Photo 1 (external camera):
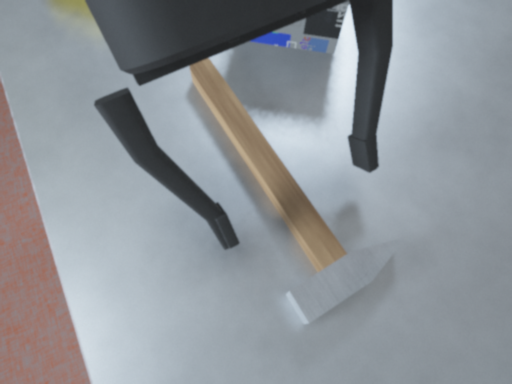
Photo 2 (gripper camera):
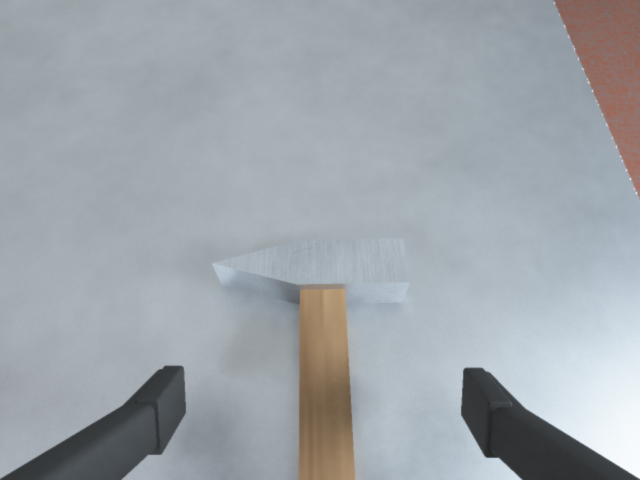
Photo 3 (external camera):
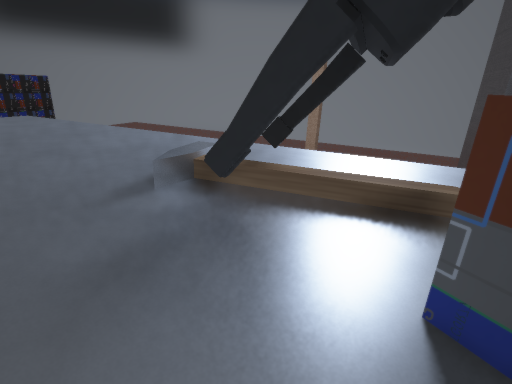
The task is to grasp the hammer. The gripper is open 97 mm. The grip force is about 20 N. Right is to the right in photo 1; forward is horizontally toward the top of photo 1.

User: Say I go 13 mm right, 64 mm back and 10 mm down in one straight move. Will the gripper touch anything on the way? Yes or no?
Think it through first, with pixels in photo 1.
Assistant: Path of the gripper's tip: (300, 201) to (324, 305)
Height above the table: 26 mm to 15 mm
After 48 mm, a finger hits the hammer at (386, 242).
Answer: Yes
